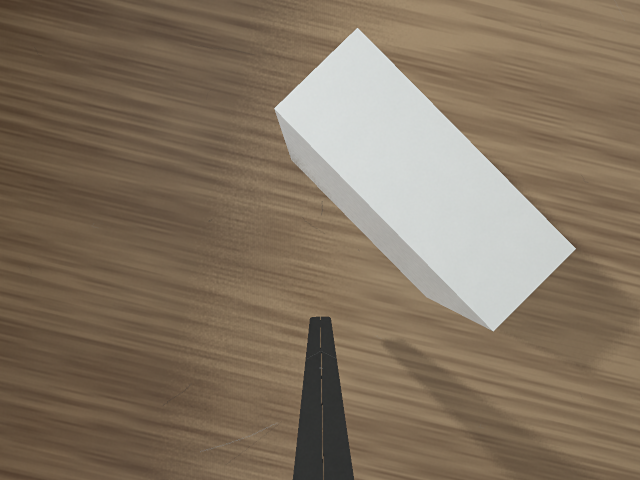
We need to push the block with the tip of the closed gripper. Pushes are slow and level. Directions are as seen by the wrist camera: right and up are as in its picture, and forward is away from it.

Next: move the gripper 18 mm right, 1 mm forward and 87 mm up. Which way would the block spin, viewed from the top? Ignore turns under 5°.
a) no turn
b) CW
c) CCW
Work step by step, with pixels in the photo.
The push goes from (320, 319) to (352, 163).
In the photo, it goes mostly up.
The center of mass is at (399, 193).
The push's line passes left of the center of mass.
Pushing up, left of the center of mass, turns it clockwise.
Answer: b

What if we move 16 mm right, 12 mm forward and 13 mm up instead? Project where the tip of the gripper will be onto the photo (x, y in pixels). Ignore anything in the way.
(346, 290)

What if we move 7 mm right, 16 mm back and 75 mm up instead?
(334, 177)
